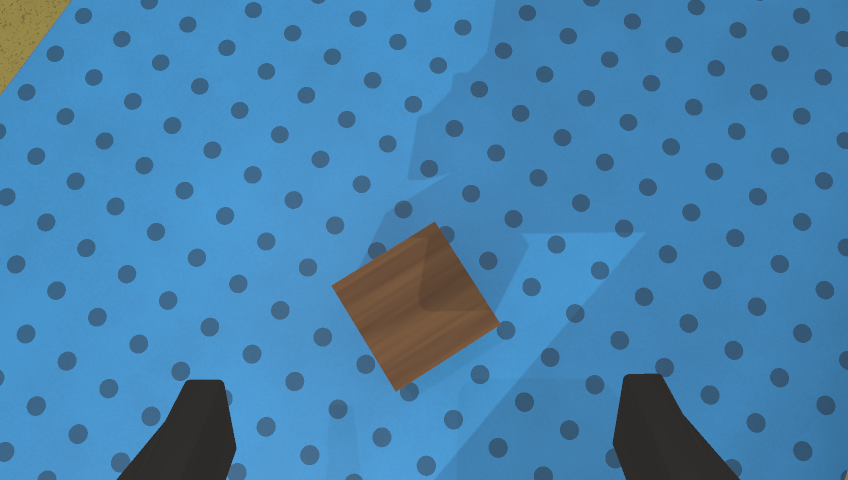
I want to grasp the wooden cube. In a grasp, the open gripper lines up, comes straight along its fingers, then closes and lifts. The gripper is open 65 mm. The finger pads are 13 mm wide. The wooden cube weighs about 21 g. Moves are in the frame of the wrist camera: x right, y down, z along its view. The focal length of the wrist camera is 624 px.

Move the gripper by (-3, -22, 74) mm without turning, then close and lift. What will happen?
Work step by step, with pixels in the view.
Open fingertips: (301, 264) and (527, 261)
Their height above the table: 22 mm
Way in: clear.
The fingers overlap it by 18 mm from their tips.
Width at the pads: 43 mm
Once gripped, the pads press on it about 15° from head-on.
Weight: about 21 g
Center of mass: (416, 307)
The pads can hold that.
Answer: It's held firmly, and lifts cleanly.

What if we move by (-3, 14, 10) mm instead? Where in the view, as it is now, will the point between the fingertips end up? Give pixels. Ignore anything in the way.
(409, 476)

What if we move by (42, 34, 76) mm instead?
(567, 458)
